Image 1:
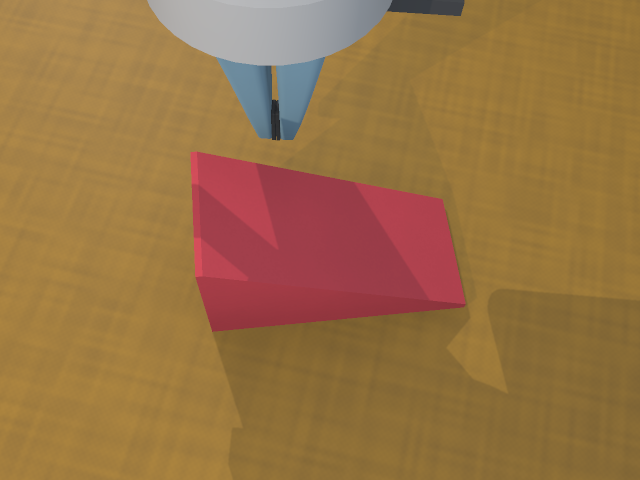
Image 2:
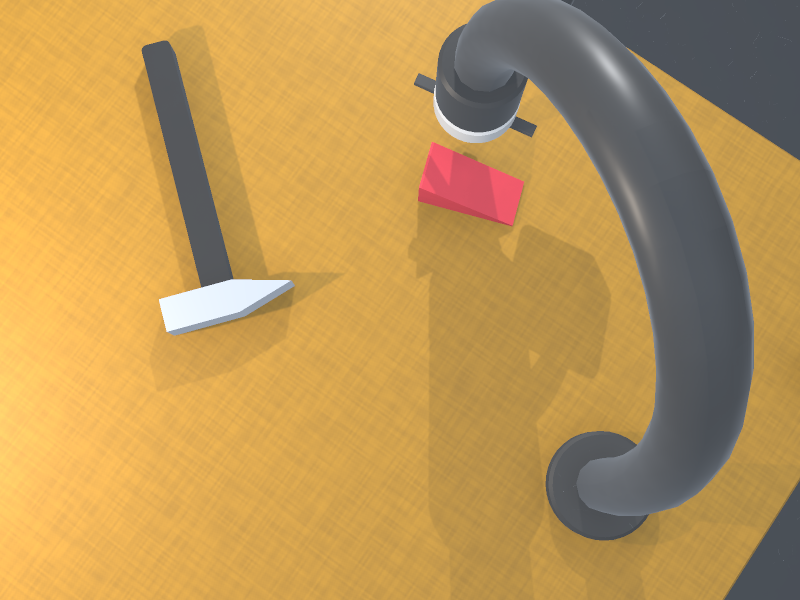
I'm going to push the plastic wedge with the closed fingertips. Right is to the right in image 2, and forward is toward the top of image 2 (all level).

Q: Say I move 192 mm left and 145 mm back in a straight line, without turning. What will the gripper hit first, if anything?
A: The plastic wedge
